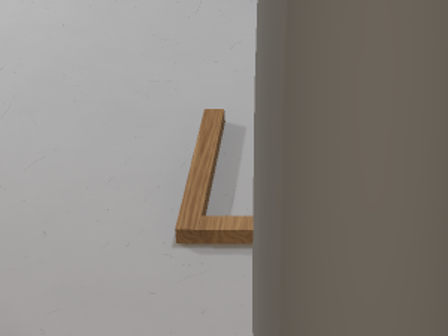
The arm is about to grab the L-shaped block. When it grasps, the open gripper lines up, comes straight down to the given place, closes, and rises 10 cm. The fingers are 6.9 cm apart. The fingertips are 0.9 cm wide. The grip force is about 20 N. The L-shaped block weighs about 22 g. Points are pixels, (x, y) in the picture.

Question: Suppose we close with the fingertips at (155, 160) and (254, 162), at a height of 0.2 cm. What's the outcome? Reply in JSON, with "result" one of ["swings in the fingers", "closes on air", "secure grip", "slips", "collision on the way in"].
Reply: {"result": "secure grip"}
